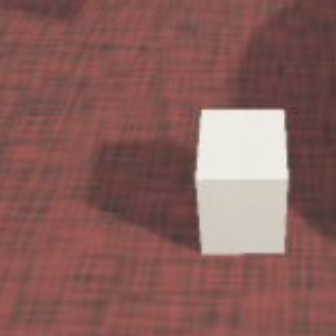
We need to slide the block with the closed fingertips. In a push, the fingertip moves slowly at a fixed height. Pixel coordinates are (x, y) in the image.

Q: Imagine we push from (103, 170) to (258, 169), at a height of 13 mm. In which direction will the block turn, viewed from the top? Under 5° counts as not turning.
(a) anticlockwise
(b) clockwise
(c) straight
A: b
